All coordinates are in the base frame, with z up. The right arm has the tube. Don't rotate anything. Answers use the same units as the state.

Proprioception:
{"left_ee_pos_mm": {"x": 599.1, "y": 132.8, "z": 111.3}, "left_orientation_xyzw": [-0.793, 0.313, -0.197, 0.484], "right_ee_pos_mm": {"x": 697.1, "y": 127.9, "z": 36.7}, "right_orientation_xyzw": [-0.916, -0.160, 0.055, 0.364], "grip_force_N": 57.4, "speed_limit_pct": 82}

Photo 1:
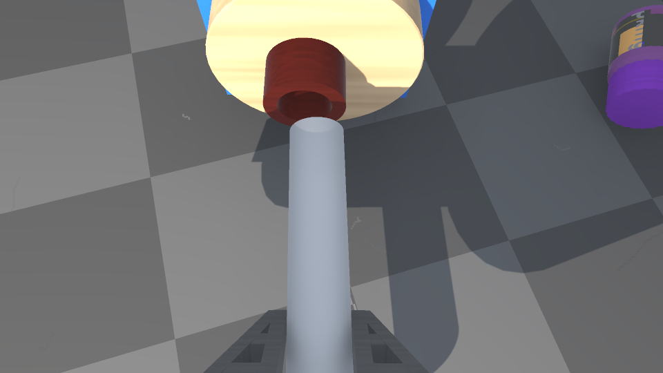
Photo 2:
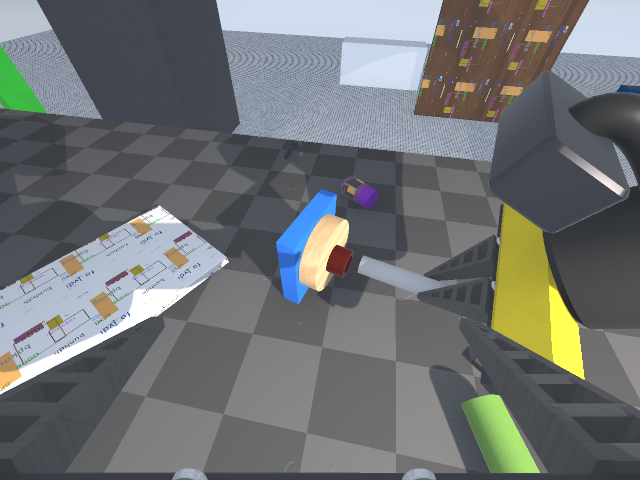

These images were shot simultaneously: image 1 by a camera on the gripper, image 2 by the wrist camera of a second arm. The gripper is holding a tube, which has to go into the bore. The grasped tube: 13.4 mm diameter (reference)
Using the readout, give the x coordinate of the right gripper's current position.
697.1 mm
